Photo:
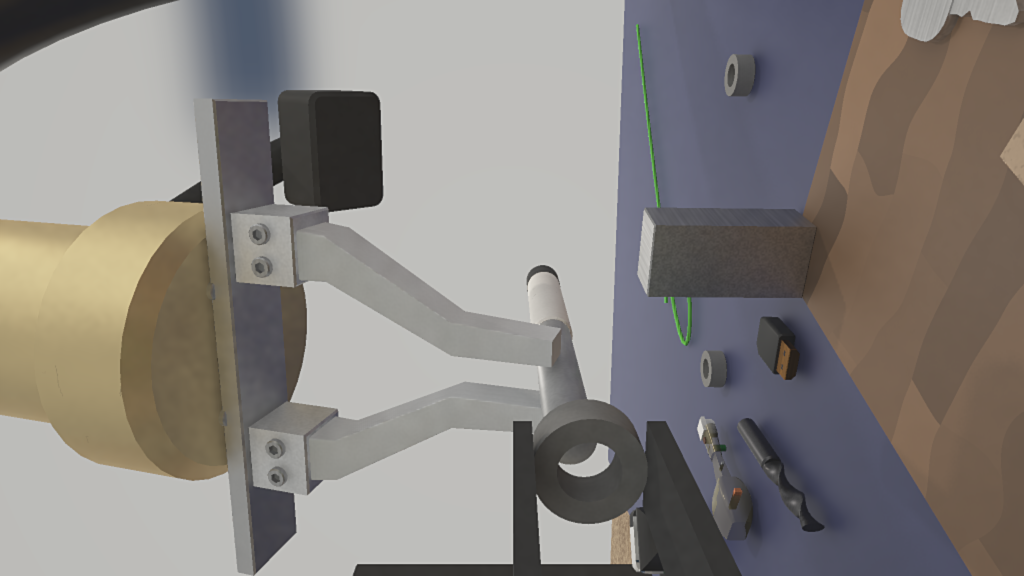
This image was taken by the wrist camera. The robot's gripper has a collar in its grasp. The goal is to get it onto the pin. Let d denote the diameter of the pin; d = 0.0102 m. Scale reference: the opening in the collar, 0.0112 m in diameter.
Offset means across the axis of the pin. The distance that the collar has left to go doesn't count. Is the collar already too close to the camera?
Yes

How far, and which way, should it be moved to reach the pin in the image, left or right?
2.3 mm left

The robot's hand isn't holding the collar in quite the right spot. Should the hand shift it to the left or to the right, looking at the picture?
It should shift it to the left.
